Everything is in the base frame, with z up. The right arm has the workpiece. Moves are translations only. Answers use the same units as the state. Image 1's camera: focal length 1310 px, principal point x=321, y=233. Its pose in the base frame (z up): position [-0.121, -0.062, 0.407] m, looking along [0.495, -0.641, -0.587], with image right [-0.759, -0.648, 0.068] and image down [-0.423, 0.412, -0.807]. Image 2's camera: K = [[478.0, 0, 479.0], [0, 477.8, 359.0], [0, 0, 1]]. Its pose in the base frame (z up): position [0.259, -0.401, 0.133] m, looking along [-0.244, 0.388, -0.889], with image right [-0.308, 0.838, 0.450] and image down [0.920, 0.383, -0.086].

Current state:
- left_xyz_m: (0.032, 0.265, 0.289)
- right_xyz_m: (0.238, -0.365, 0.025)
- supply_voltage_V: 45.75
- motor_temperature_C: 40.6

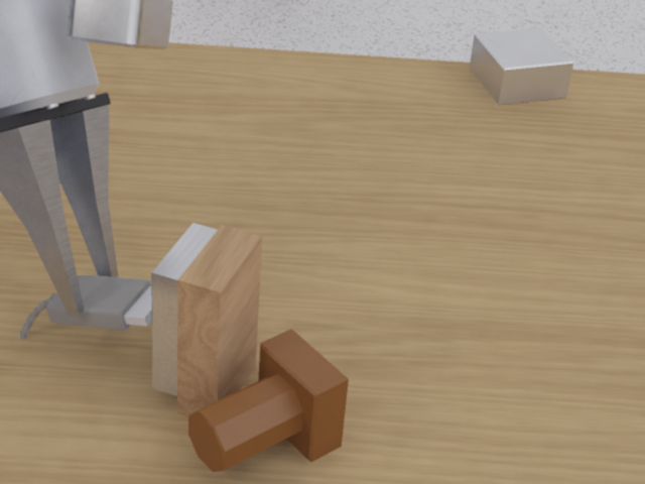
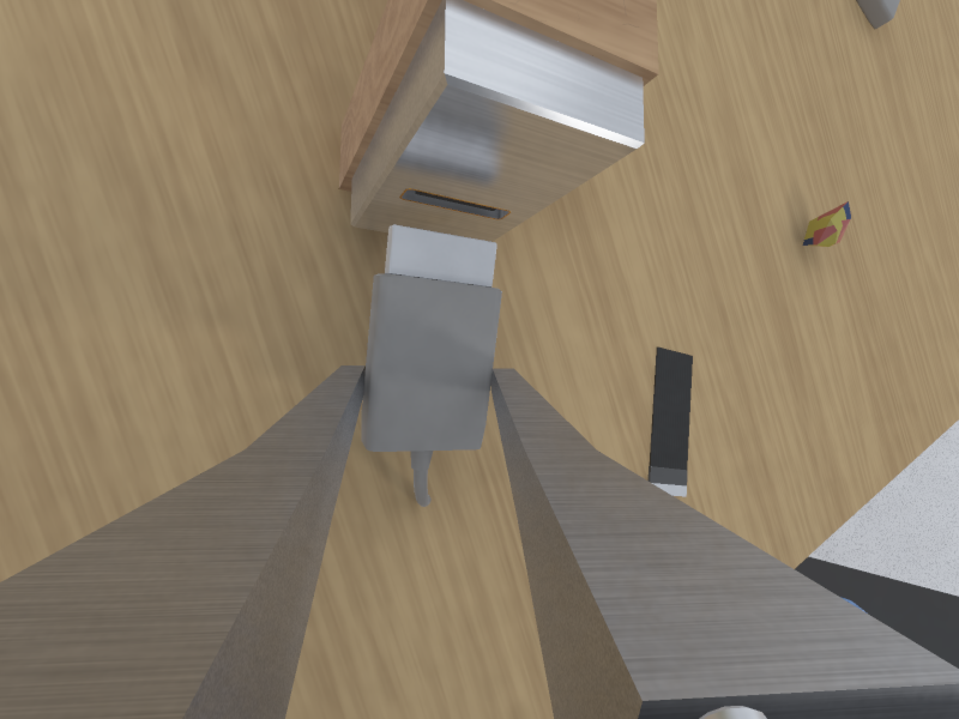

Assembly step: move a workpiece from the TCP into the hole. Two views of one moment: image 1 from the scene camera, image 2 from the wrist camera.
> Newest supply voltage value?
45.75 V
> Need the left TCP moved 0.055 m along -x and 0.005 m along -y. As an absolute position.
(-0.023, 0.260, 0.289)
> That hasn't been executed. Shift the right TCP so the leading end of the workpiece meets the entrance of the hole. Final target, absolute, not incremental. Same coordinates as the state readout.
(0.230, -0.365, 0.025)
